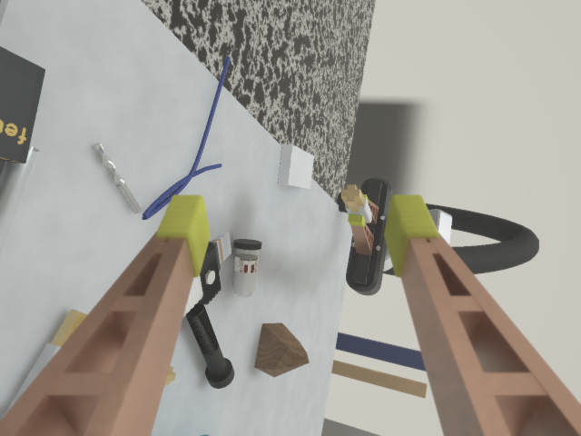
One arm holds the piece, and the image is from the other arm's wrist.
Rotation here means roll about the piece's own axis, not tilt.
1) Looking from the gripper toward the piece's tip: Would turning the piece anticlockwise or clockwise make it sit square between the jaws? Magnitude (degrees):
6 degrees anticlockwise
